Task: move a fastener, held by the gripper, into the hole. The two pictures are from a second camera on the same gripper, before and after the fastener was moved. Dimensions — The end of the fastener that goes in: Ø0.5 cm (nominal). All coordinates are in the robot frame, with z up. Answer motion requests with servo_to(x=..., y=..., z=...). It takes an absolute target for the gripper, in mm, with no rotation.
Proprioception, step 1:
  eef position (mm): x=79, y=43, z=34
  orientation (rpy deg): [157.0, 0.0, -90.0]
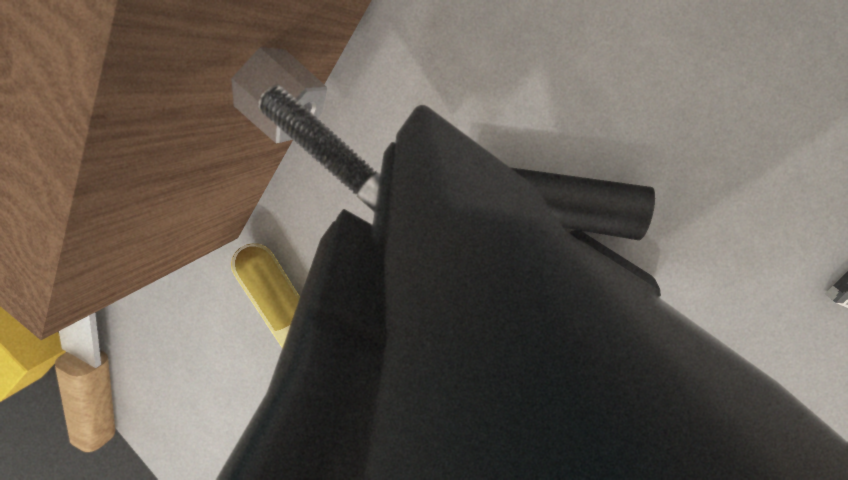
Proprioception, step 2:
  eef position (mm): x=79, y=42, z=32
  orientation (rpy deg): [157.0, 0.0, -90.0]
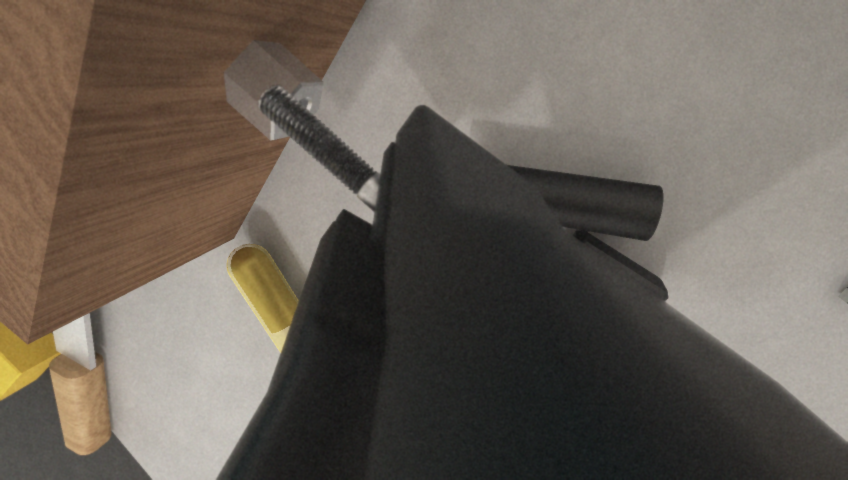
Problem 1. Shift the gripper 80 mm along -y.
servo_to(x=79, y=-38, z=32)
